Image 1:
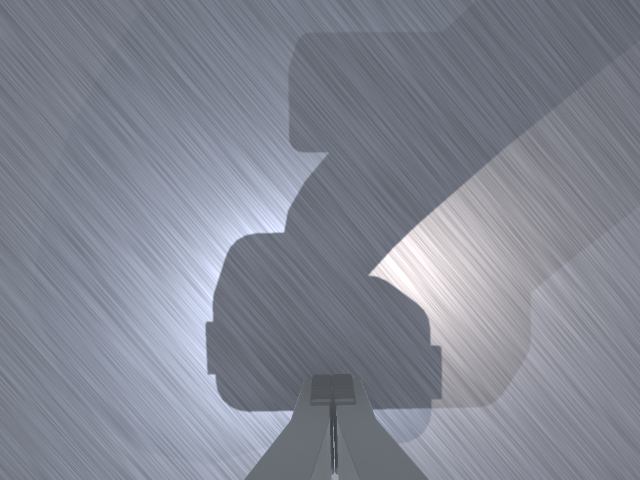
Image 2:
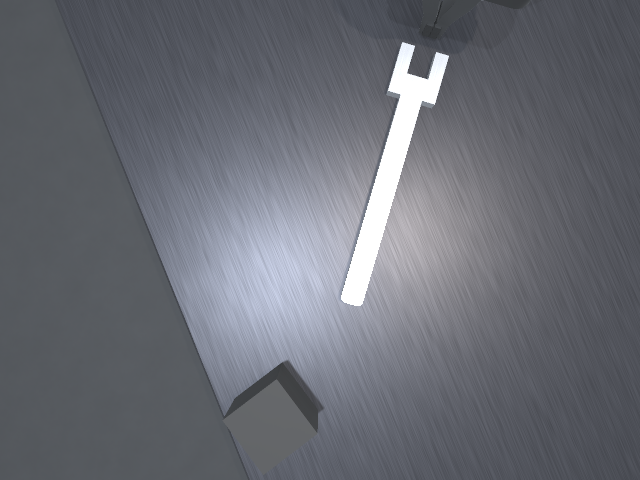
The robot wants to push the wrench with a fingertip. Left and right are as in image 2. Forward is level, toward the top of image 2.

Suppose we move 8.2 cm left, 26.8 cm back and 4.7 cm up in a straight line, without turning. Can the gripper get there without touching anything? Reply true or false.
false
